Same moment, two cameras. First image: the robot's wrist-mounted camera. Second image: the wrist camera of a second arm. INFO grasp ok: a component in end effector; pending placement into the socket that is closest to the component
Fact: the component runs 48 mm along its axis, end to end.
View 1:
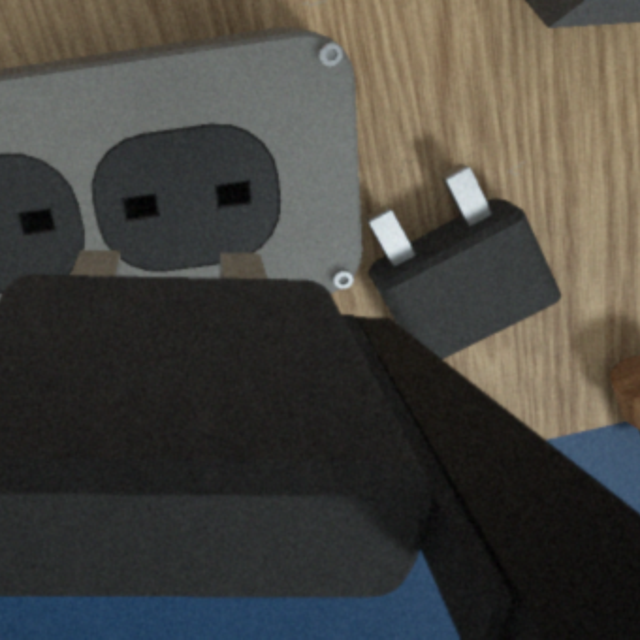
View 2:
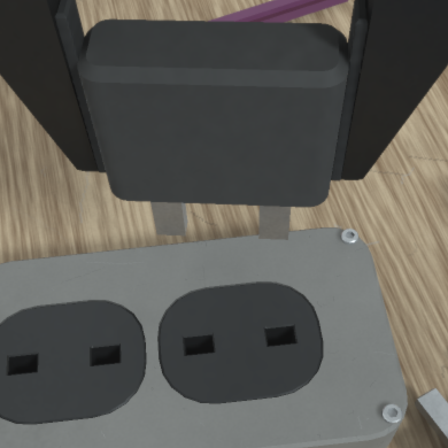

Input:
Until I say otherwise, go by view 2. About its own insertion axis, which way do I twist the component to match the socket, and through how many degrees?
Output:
Counterclockwise, through 10 degrees.
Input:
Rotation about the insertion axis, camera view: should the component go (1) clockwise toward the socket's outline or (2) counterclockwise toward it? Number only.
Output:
2
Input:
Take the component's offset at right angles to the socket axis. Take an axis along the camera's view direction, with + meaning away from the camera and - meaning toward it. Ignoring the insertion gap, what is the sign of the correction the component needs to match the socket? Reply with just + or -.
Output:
-
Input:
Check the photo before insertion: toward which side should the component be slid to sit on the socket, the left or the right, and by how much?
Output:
The right, 2.7 mm
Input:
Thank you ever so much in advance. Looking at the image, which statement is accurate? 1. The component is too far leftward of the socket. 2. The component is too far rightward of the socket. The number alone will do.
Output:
1
